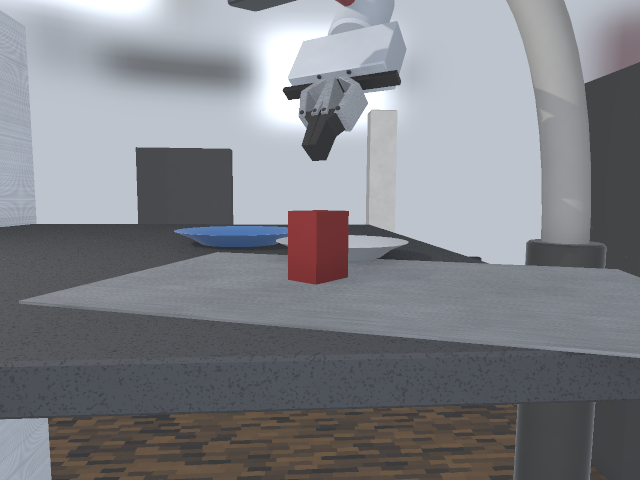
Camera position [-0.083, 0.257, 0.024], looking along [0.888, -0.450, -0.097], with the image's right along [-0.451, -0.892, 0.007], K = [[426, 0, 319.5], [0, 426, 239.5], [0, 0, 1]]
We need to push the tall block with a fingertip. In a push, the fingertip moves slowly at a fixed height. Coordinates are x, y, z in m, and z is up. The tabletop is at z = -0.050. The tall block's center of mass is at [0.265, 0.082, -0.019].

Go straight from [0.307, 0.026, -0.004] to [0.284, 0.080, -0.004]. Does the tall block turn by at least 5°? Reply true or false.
true

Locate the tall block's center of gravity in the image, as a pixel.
[318, 244]
